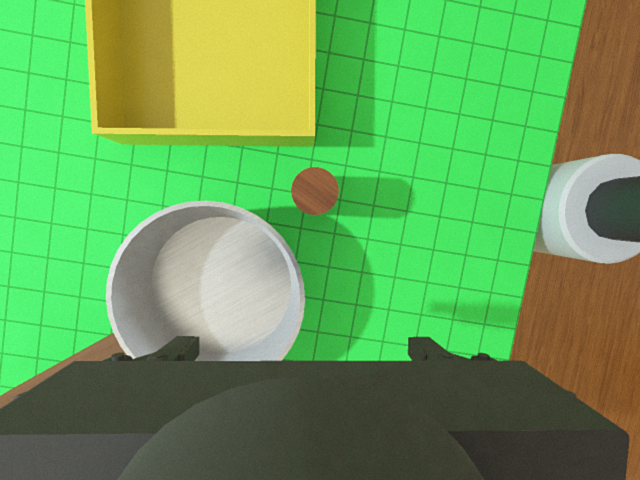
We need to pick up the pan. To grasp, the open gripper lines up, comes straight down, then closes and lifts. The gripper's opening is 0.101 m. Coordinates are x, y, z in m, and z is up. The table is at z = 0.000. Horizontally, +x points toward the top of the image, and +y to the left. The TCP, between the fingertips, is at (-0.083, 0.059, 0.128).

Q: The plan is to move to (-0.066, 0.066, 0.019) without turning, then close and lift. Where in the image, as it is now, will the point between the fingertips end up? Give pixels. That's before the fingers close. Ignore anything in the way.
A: (297, 271)

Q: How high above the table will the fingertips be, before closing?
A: 0.019 m

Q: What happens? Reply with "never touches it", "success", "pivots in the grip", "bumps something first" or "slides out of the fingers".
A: pivots in the grip

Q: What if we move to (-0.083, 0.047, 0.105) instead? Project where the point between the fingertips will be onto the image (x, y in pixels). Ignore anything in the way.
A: (327, 328)

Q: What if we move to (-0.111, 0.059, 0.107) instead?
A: (305, 379)

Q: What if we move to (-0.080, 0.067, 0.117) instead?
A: (290, 331)

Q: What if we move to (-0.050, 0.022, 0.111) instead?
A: (374, 271)

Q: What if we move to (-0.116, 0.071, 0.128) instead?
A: (282, 411)

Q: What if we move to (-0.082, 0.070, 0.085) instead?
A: (288, 316)

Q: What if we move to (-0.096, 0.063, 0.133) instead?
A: (296, 376)
